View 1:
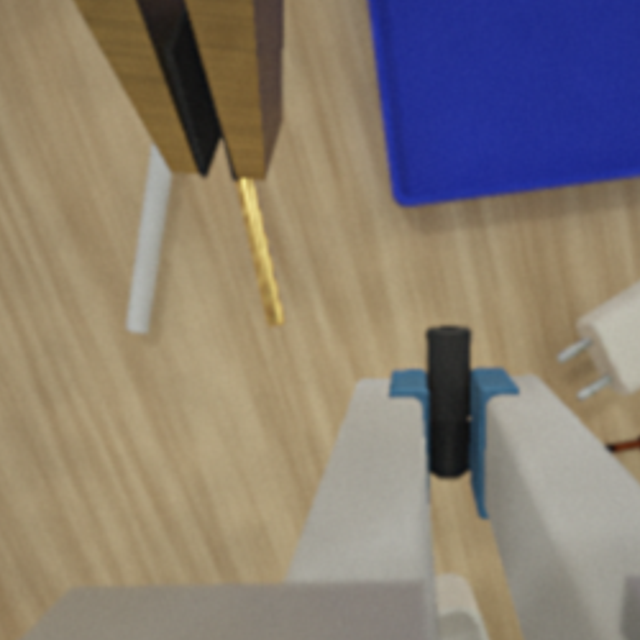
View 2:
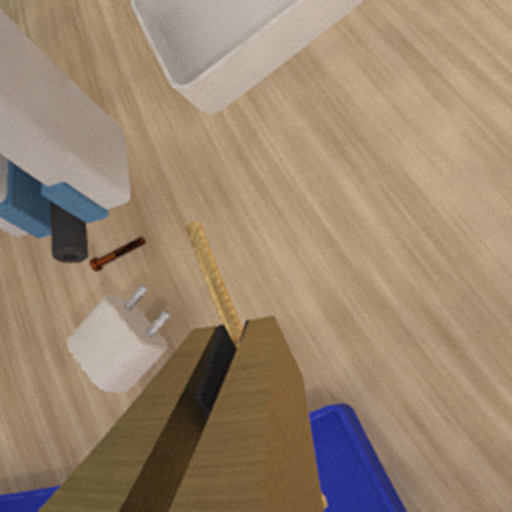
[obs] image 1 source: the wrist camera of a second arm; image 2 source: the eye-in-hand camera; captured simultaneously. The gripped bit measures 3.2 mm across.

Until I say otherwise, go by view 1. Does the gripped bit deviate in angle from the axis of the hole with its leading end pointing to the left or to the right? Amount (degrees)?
8° right
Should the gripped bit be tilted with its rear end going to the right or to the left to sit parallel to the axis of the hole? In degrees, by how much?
8° right
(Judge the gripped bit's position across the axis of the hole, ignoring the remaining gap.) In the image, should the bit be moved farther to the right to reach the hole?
Yes
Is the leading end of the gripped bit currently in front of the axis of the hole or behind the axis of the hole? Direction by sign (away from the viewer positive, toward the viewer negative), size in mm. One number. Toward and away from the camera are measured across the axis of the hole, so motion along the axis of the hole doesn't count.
2
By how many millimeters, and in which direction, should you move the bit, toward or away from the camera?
2 mm toward the camera
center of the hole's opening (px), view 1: (448, 328)
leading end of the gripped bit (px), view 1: (276, 325)
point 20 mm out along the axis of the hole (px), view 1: (448, 207)
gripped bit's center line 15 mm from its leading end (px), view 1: (257, 237)
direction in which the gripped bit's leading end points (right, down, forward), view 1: [0.16, 0.94, 0.29]
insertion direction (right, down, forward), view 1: [0.02, 0.94, 0.35]
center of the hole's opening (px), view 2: (70, 256)
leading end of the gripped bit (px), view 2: (192, 224)
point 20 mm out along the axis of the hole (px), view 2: (77, 343)
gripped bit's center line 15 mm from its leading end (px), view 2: (218, 290)
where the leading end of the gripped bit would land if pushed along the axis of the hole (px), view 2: (191, 219)
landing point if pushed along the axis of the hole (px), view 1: (277, 332)
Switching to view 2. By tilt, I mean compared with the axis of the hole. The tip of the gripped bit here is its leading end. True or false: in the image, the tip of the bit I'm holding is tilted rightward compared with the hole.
False
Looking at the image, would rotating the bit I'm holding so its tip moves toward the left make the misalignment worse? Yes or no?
Yes
